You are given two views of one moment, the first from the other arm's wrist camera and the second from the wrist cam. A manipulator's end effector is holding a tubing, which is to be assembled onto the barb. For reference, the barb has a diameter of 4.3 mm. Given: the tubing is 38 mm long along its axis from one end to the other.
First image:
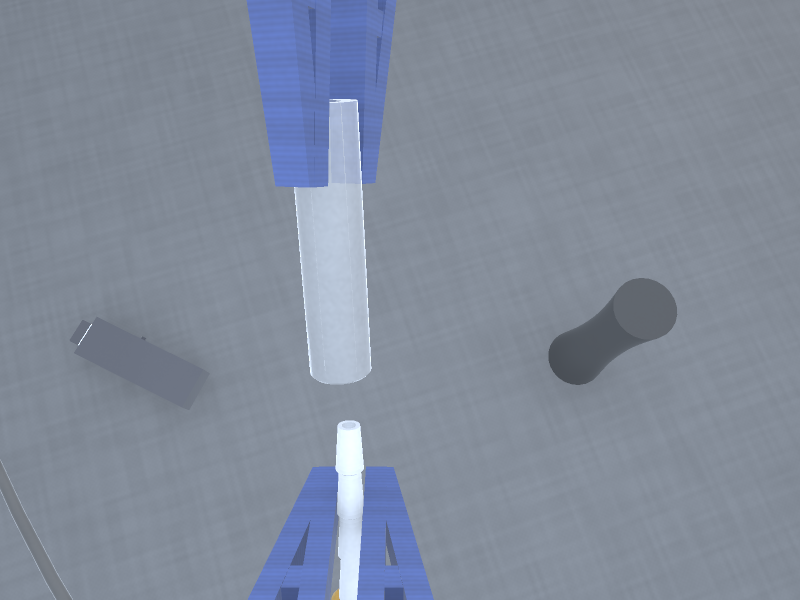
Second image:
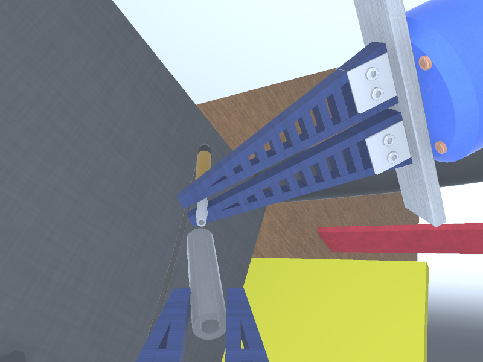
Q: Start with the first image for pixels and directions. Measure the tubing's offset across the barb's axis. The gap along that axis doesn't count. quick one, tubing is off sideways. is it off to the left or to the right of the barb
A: to the left

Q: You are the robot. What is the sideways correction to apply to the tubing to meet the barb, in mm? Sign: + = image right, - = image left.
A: +1.0 mm

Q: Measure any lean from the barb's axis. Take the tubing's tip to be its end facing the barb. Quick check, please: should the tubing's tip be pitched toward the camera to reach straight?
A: Yes

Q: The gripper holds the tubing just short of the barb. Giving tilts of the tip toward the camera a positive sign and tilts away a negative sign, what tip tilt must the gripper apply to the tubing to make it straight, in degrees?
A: +5°

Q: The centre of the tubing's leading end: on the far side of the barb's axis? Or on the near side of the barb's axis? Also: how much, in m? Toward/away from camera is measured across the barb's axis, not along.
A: 0.0009 m to the far side

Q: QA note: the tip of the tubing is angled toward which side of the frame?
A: Right

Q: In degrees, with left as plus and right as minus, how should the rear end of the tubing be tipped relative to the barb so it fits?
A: -2°

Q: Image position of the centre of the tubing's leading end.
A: (341, 371)

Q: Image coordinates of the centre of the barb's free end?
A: (348, 425)

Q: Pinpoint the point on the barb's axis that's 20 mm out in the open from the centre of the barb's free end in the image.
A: (346, 293)

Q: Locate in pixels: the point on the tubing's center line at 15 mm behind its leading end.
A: (334, 273)

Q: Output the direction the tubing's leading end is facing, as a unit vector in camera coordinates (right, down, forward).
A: [0.03, 0.94, 0.34]

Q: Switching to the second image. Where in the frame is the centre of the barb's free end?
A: (201, 222)

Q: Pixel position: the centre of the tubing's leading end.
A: (199, 239)

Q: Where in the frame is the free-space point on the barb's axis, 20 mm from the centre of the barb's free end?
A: (199, 258)

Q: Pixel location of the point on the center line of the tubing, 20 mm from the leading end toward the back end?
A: (204, 278)

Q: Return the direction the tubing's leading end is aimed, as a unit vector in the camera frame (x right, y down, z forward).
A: [-0.16, -0.43, 0.89]

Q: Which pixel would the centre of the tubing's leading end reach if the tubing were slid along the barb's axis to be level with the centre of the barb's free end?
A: (200, 225)

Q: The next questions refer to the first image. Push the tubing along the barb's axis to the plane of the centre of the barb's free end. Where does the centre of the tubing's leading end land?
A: (342, 422)
